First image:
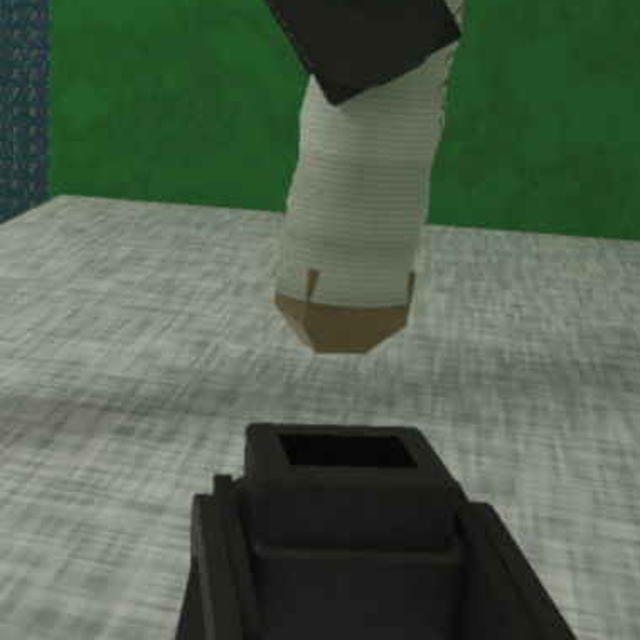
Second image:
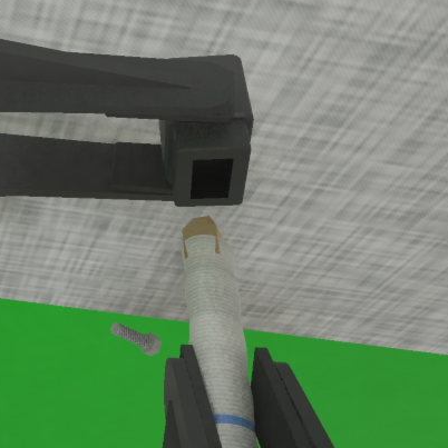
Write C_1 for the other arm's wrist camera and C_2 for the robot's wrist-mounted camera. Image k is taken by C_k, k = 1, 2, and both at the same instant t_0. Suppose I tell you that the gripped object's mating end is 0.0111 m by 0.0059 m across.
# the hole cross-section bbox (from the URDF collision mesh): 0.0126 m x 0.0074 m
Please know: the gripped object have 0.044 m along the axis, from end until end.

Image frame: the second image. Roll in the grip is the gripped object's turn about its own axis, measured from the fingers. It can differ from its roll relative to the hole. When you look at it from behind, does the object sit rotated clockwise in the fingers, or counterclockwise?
counterclockwise

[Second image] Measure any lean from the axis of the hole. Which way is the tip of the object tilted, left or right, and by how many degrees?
Right, 1.6 degrees

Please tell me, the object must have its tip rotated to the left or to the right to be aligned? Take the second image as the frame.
To the left.

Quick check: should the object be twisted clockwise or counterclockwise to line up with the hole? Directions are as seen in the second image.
clockwise

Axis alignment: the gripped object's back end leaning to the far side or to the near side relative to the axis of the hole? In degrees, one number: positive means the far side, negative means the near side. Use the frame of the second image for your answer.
5.3

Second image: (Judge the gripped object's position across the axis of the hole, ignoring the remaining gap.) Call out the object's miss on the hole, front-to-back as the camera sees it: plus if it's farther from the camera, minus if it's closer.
-2.8 mm

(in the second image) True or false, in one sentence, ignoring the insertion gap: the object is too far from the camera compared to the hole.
False, it is not too far from the camera.

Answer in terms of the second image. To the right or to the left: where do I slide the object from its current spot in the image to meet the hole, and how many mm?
To the right, 2.2 mm
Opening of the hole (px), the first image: [345, 450]
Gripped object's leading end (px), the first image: [333, 348]
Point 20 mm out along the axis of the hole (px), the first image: [358, 260]
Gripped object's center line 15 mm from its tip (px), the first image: [359, 198]
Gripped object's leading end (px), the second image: [205, 223]
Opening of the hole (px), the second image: [211, 179]
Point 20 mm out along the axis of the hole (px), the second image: [224, 270]
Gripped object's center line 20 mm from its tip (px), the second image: [216, 330]
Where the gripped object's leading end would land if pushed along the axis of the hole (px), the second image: [198, 172]
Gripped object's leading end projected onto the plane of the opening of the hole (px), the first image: [326, 461]

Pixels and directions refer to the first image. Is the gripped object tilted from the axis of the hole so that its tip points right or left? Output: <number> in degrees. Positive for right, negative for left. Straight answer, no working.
-5.5

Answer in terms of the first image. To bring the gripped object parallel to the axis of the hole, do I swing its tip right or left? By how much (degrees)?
5.5 degrees right
